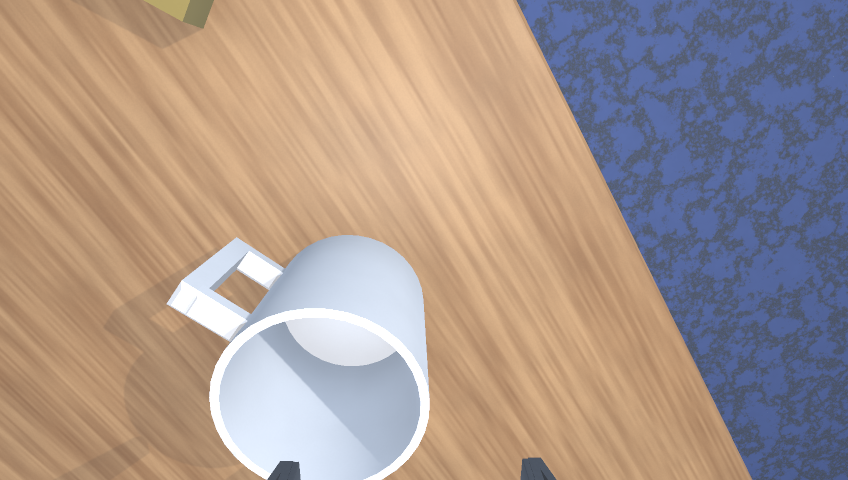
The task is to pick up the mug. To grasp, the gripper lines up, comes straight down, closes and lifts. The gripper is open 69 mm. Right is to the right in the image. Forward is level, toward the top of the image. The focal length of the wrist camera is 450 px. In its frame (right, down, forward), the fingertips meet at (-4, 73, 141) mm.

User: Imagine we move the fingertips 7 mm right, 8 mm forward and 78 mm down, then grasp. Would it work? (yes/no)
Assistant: yes

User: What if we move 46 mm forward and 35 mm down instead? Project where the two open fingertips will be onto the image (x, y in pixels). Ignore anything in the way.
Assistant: (313, 292) and (506, 292)

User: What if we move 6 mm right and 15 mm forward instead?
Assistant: (315, 433) and (542, 430)
